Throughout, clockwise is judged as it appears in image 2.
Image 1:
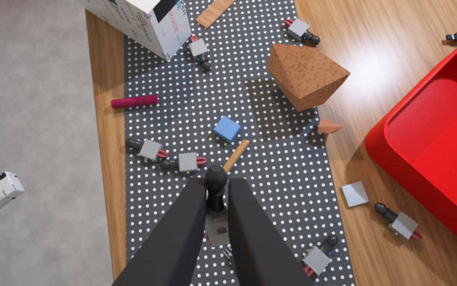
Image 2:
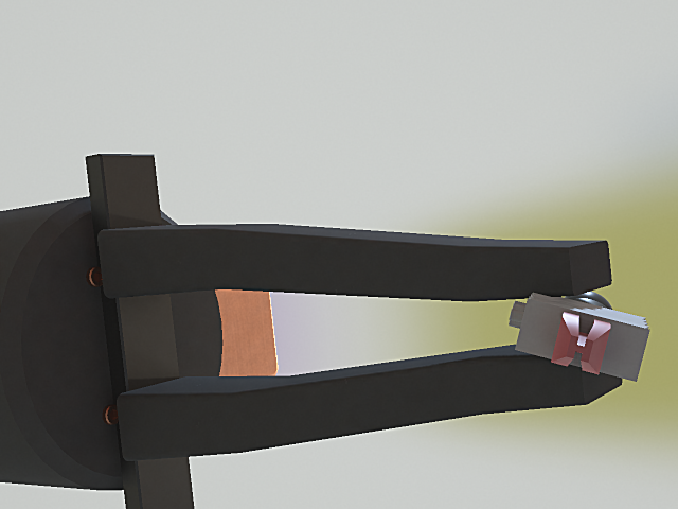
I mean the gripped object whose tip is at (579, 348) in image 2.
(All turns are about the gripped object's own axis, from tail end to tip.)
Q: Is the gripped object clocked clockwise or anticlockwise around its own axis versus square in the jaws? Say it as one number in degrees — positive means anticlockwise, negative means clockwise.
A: -19
